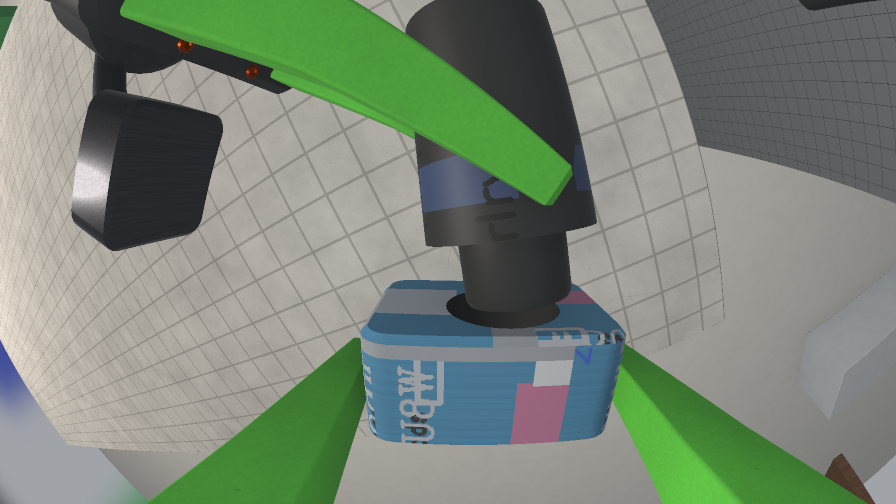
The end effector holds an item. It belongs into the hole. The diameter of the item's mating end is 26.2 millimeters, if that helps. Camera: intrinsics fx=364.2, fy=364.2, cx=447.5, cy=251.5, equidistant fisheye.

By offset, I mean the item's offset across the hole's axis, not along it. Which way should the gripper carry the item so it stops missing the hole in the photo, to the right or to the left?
It should carry it to the left.
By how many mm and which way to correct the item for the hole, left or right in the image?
4 mm left
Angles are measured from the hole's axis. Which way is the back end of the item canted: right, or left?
It's canted left.
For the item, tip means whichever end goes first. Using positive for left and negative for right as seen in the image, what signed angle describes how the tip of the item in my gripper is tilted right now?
-10°
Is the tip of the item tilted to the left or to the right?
The tip is tilted to the right.
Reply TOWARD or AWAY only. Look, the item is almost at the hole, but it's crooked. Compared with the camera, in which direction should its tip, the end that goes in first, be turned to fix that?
AWAY
